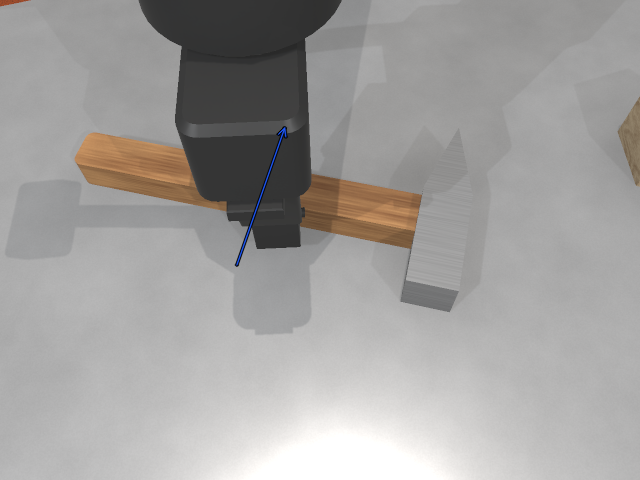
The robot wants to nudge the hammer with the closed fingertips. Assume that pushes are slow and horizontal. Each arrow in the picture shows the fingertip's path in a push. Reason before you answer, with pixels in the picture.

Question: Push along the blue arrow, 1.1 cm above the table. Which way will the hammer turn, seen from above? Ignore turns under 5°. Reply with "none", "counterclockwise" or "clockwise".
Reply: Center of mass: (416, 224)
Path: (236, 265) to (284, 128)
Looking along the push, its line passes 8.6 cm left of the center of mass.
Pushing on the left turns it clockwise.
Answer: clockwise
